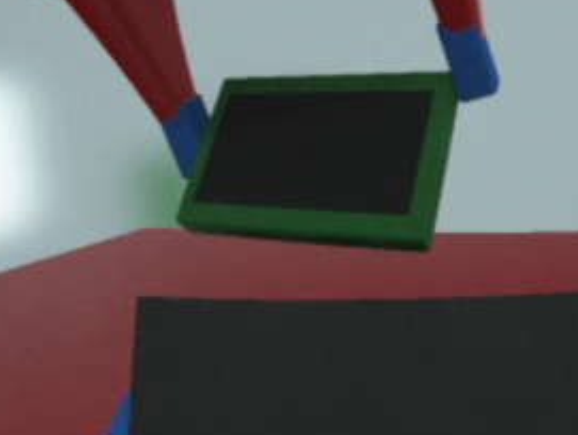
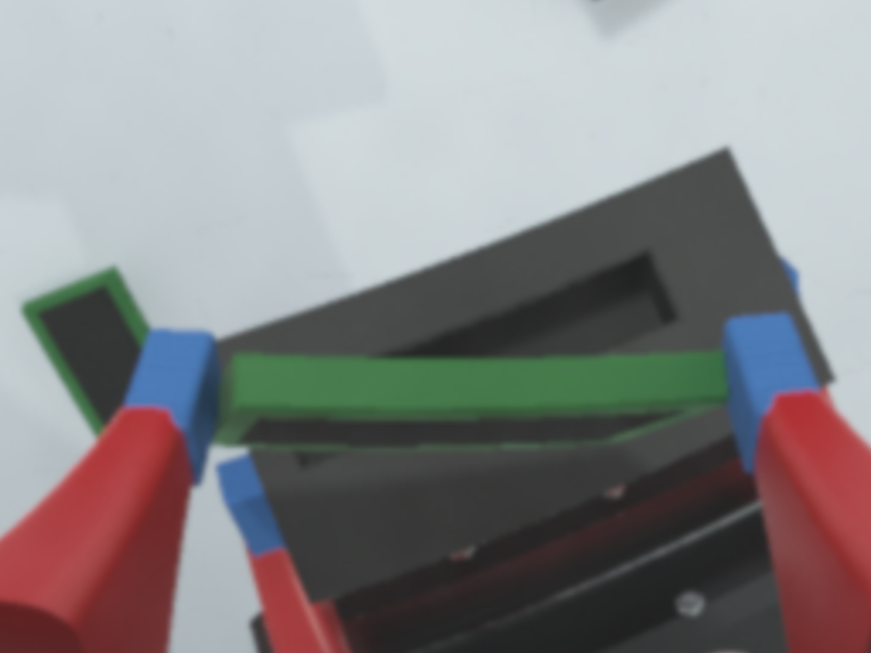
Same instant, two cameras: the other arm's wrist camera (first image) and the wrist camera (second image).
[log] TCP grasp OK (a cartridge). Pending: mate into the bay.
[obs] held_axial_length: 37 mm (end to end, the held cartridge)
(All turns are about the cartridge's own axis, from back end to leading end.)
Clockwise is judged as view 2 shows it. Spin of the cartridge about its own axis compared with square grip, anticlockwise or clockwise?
anticlockwise
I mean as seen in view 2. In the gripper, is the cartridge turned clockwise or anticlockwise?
anticlockwise
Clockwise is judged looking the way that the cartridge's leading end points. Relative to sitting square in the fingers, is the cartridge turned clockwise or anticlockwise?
anticlockwise
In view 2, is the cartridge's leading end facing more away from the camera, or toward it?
away
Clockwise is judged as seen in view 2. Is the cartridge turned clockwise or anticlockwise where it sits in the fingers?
anticlockwise
